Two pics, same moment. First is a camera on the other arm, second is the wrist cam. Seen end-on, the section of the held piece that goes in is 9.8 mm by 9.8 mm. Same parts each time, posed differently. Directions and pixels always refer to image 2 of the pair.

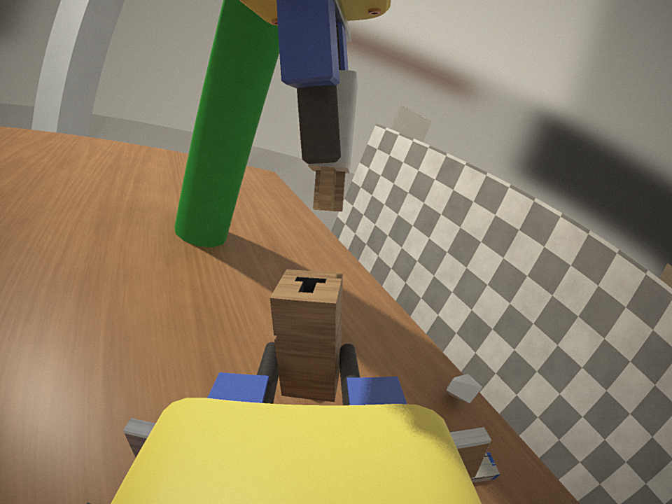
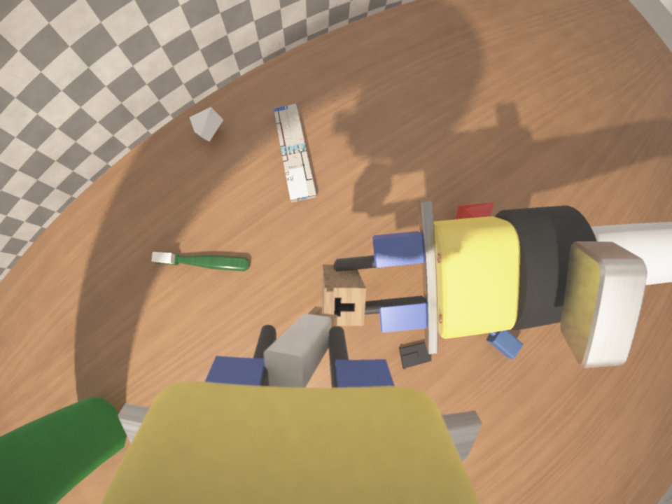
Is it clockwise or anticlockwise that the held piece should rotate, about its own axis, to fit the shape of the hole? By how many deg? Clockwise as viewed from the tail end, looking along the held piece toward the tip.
0°
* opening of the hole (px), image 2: (344, 307)

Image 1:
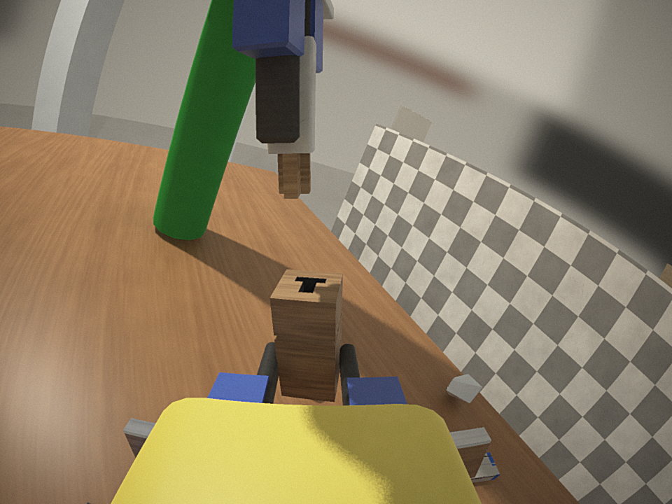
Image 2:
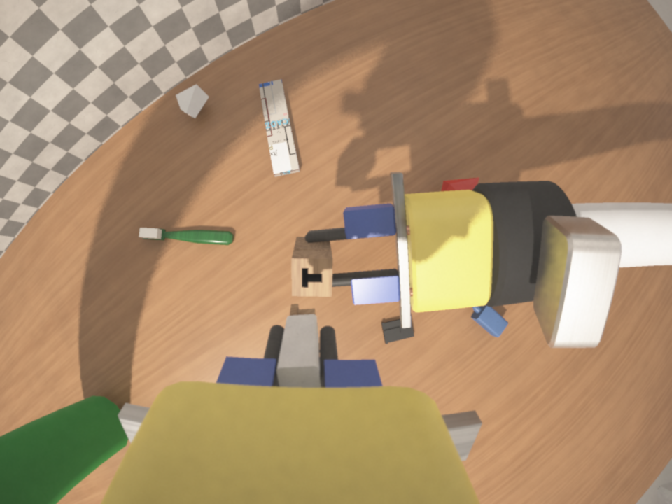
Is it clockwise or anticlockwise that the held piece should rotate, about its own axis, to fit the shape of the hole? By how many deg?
5° clockwise
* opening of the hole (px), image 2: (311, 278)

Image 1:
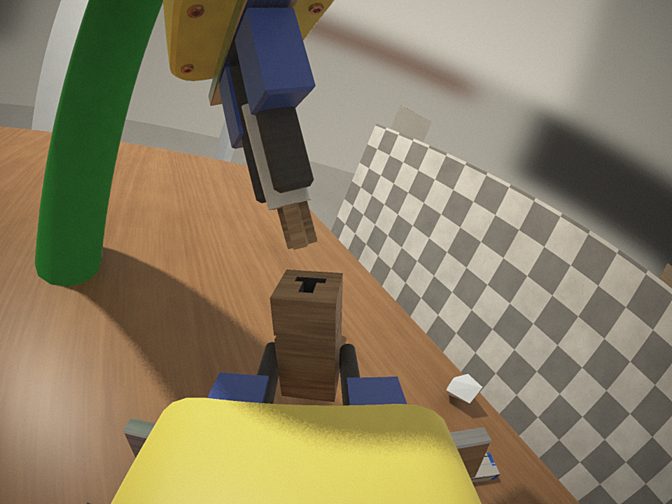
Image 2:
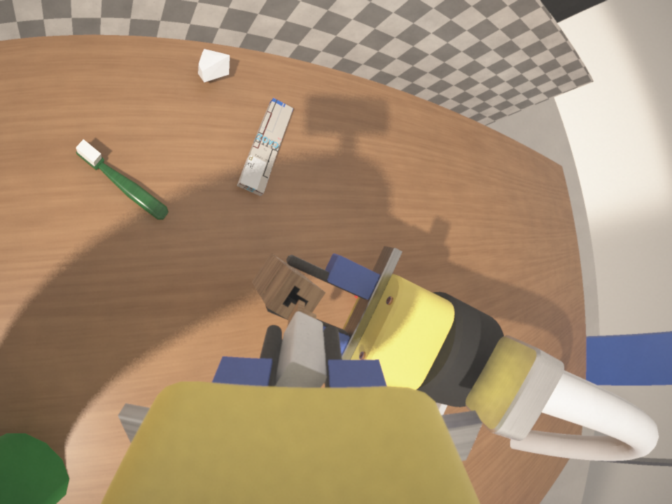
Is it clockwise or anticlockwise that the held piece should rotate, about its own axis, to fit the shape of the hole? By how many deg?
9° clockwise
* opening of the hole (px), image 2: (297, 300)

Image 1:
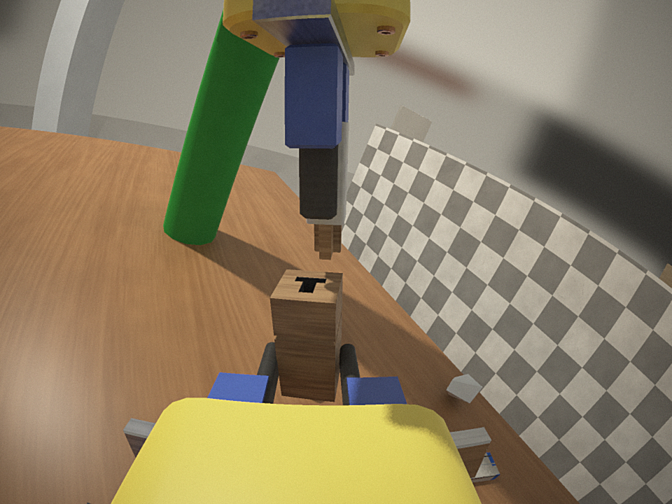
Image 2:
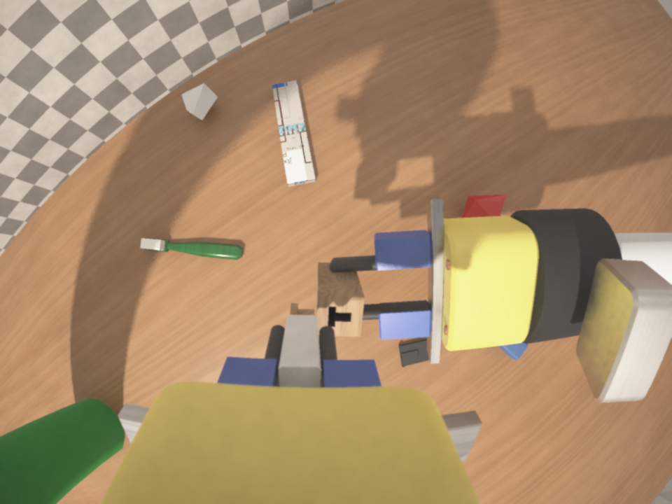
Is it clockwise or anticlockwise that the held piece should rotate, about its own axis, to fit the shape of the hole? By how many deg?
1° clockwise
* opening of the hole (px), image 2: (339, 317)

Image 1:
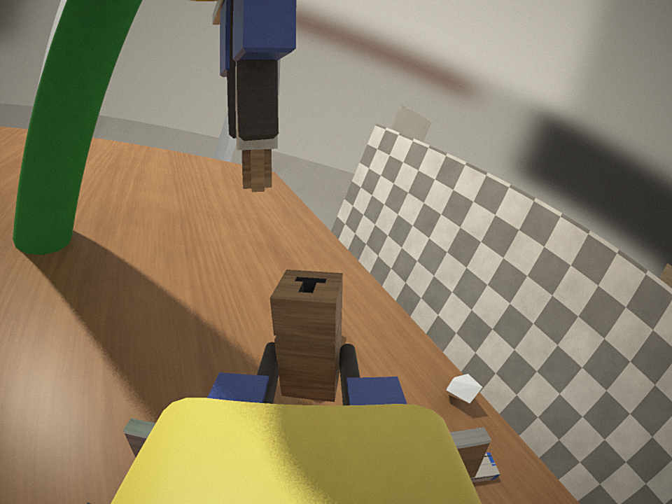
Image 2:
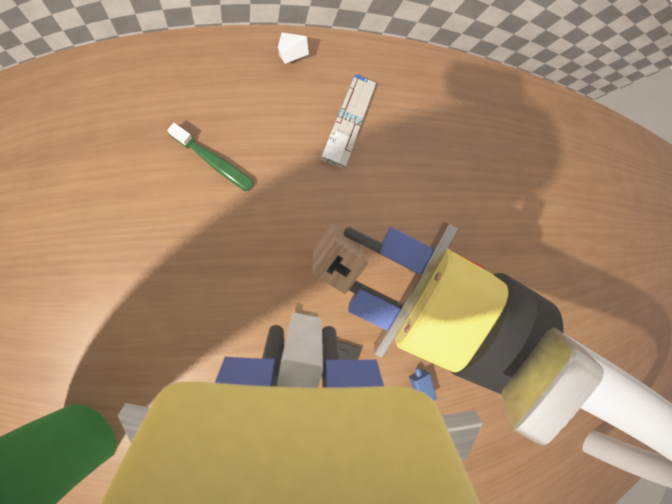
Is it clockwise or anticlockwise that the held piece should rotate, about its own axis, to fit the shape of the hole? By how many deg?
22° clockwise
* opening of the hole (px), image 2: (340, 268)

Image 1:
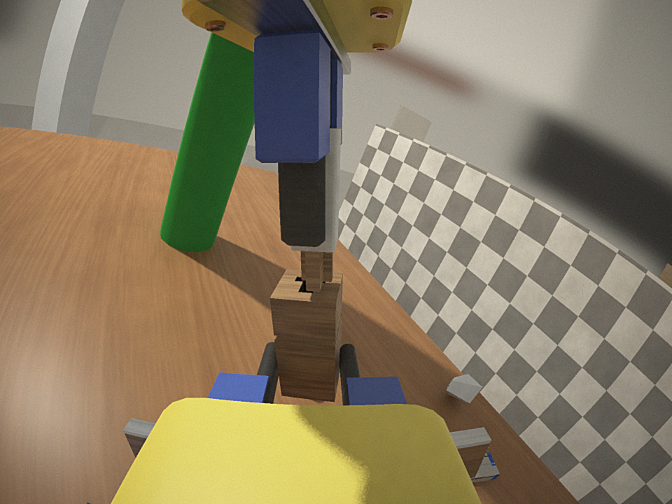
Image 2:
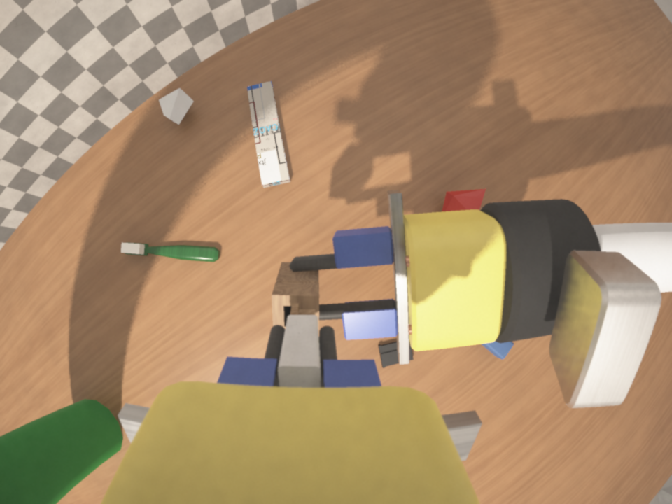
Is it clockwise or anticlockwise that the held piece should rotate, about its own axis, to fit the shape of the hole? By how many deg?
1° clockwise
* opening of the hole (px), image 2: (295, 316)
